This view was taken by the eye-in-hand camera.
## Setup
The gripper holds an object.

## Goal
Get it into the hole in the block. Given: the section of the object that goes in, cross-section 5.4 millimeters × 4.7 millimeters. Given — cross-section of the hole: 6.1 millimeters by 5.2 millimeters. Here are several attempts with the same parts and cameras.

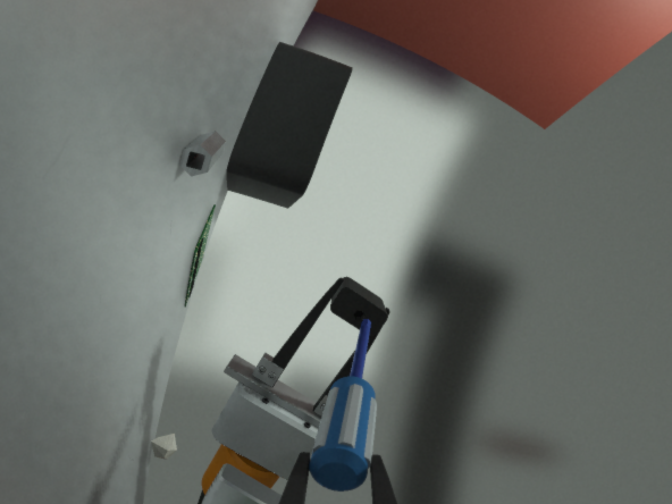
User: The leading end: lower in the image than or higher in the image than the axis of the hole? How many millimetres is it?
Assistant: 1.0 mm higher
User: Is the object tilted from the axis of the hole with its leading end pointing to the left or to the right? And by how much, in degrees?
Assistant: 6 degrees right
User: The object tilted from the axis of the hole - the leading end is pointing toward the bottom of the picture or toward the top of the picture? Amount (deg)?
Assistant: 7 degrees up
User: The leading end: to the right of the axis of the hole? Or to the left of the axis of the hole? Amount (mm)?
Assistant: 3.4 mm right
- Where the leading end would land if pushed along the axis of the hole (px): (365, 313)

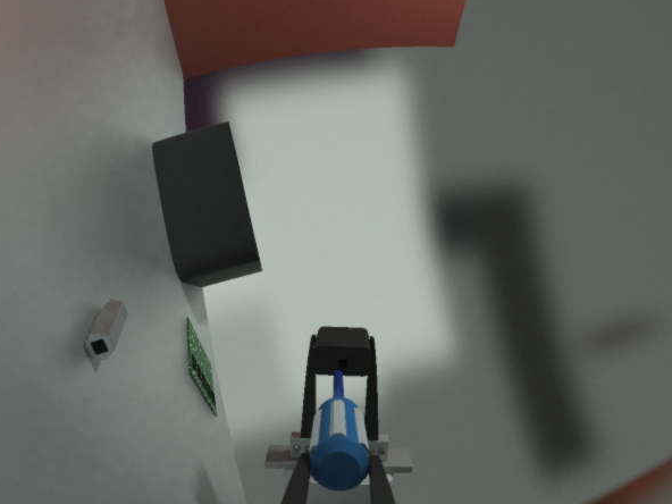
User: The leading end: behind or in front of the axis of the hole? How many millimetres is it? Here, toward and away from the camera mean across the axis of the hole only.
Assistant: 5.7 mm behind
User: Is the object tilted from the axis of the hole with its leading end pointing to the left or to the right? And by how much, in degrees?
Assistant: 1 degree left
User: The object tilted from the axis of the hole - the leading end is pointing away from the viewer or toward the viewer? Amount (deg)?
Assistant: 9 degrees away
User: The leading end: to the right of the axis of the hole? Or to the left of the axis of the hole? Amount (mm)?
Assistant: 2.9 mm left
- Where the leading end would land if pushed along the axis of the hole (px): (338, 372)

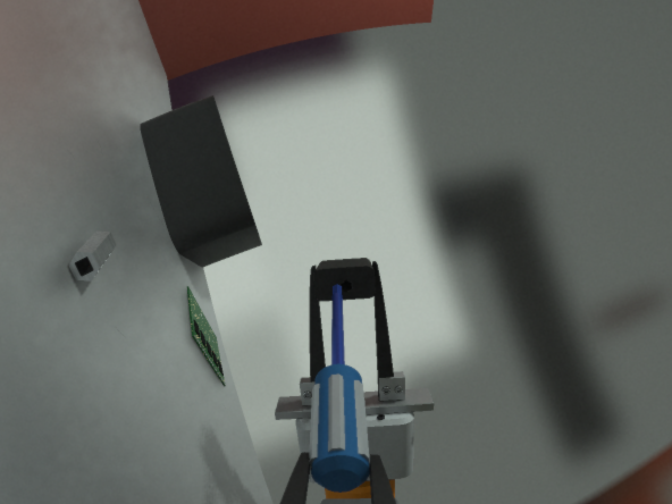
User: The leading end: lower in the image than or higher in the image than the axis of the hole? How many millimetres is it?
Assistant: 0.0 mm
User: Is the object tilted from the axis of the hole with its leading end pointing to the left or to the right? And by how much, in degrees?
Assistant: 2 degrees left
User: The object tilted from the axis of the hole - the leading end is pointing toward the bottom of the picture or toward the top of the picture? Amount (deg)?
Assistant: 18 degrees up
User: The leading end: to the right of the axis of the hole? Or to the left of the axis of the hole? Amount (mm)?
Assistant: 5.1 mm left
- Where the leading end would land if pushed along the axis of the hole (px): (337, 286)

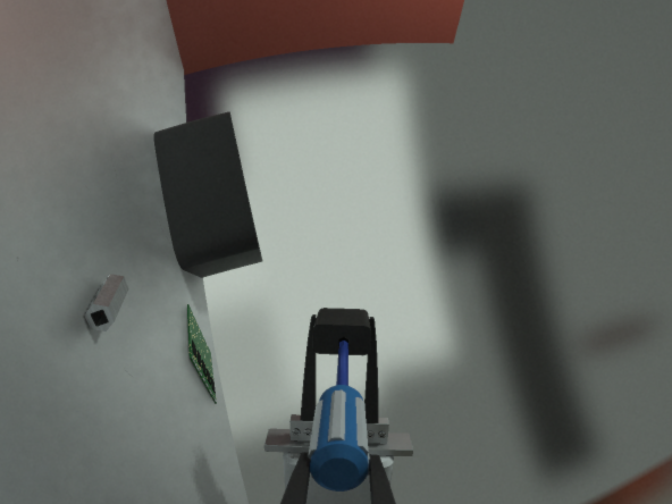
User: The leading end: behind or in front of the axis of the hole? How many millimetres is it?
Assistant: 0.0 mm
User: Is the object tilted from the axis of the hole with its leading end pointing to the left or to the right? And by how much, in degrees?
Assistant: 0 degrees
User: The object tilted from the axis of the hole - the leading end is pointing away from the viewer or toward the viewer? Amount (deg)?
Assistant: 0 degrees
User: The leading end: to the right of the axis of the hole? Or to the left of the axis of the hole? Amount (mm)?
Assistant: 0.0 mm
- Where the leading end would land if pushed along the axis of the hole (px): (343, 342)

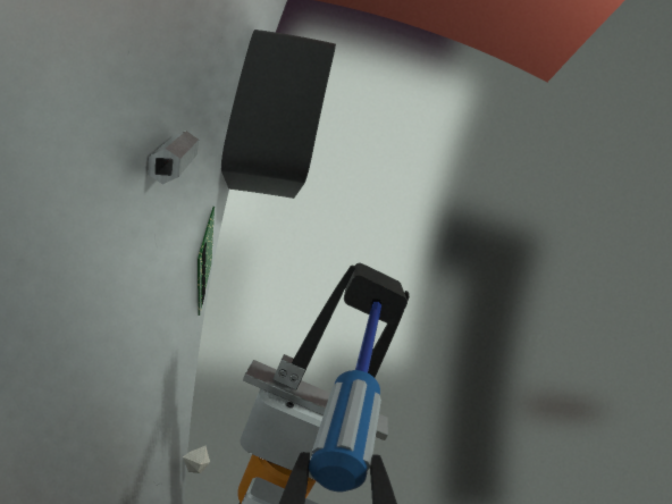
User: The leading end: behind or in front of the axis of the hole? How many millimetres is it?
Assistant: 0.1 mm in front
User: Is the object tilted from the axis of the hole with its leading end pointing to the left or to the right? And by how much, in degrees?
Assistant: 8 degrees right
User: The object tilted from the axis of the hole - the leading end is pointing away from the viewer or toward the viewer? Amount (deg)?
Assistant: 9 degrees toward
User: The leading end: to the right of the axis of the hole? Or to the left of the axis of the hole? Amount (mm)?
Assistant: 0.1 mm right
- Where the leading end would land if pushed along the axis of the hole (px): (376, 303)

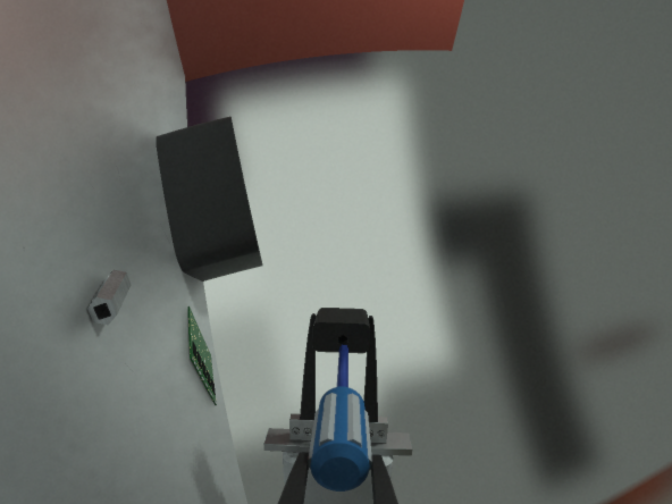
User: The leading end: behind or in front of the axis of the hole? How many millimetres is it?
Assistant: 2.9 mm behind
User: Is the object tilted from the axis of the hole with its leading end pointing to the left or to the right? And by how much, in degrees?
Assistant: 0 degrees
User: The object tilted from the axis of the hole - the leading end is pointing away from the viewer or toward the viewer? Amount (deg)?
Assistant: 0 degrees
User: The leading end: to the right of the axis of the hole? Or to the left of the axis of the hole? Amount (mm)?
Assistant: 0.7 mm right
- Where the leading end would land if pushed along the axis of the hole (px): (344, 345)
